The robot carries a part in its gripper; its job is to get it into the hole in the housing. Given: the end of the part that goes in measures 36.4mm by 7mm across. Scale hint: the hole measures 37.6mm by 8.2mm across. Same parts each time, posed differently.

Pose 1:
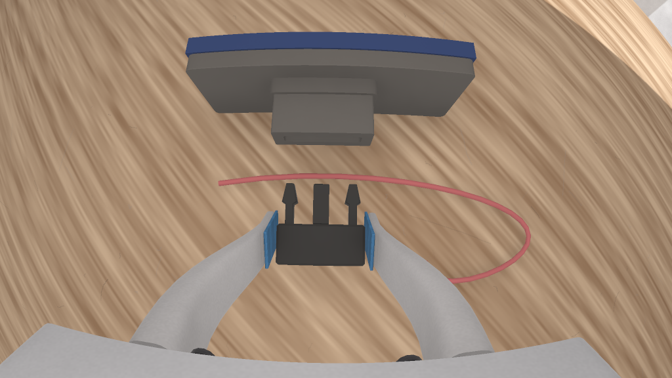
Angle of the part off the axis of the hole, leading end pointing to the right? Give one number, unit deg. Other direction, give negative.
0
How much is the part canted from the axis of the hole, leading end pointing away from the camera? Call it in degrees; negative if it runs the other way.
0
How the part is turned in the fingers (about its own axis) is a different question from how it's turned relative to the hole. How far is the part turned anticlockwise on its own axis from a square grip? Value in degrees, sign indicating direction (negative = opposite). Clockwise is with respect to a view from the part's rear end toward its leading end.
0
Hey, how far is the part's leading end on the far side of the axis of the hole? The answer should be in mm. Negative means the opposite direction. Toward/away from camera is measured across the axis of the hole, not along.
0.0

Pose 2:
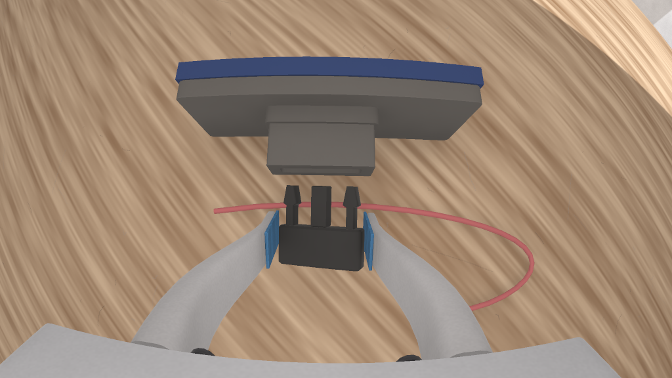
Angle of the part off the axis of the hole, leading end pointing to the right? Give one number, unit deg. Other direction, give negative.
0
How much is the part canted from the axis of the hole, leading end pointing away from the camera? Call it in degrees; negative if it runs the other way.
-11
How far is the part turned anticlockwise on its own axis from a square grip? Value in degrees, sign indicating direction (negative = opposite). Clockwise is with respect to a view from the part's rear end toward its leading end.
19
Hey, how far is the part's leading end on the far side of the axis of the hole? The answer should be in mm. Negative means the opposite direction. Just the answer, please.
0.2

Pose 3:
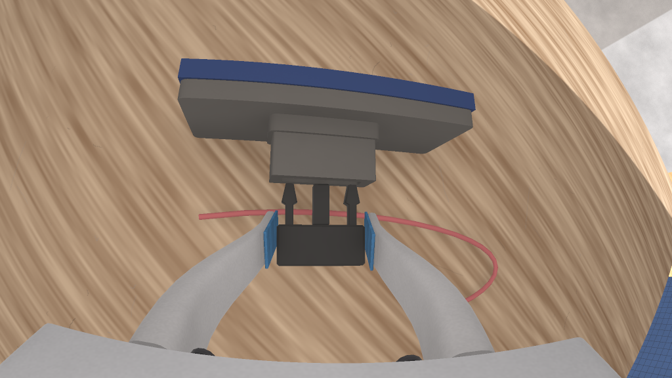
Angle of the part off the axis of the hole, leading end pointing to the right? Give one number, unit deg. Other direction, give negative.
-1
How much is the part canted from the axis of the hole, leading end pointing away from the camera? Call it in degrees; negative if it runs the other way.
-1
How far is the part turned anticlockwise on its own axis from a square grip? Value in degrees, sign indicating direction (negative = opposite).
-8

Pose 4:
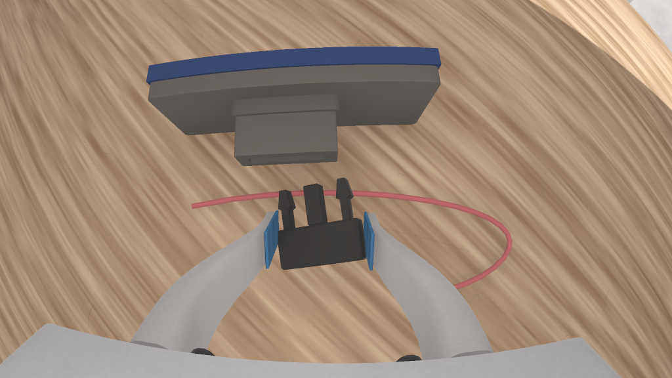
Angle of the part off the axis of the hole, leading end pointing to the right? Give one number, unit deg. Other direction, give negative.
-5
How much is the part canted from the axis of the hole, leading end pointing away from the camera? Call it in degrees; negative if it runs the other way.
1
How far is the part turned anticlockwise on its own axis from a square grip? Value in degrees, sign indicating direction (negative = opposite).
19

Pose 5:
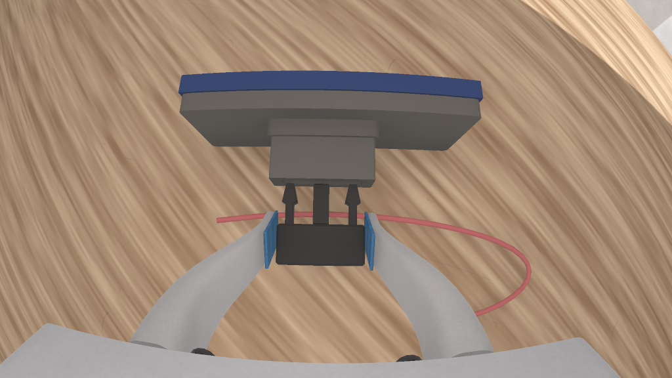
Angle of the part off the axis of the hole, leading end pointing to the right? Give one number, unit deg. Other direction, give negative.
0
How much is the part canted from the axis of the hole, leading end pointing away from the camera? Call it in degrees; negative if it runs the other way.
0
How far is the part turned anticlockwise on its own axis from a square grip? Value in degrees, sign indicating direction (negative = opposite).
0

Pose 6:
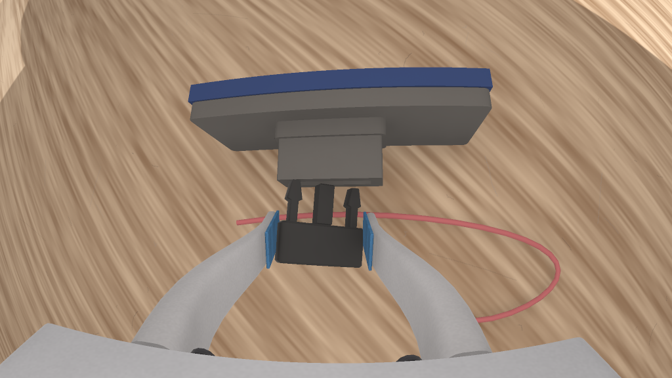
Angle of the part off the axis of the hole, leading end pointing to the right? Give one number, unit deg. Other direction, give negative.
3
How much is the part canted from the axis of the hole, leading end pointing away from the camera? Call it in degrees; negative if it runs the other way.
0
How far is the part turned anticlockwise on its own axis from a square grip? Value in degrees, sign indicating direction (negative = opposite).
-21

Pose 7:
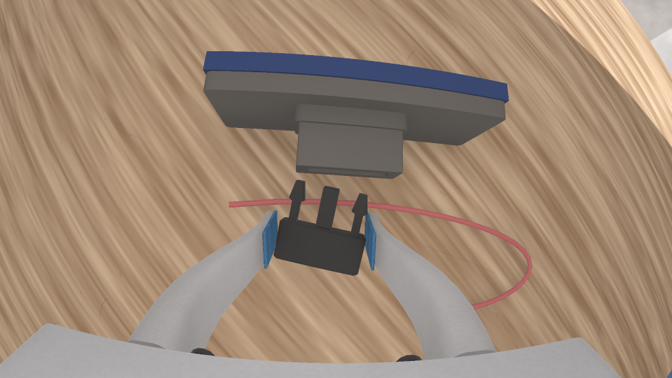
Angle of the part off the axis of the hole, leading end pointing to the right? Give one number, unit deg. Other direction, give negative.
9
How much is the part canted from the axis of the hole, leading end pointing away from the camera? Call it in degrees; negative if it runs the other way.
-13
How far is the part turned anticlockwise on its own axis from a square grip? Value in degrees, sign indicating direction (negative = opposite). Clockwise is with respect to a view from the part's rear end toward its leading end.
4

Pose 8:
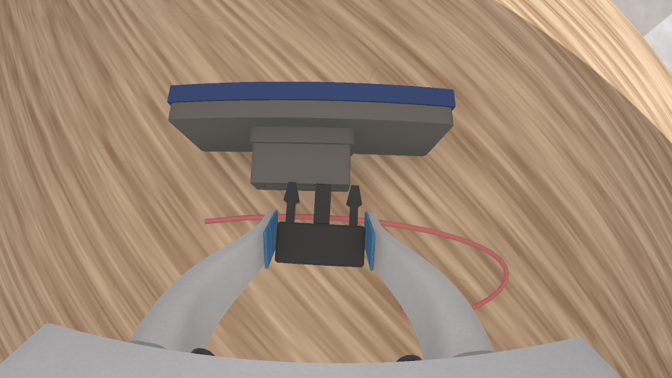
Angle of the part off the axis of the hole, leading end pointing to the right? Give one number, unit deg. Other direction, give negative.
2
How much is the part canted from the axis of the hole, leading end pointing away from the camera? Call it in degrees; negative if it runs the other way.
1
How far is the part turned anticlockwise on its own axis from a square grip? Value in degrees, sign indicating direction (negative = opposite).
0
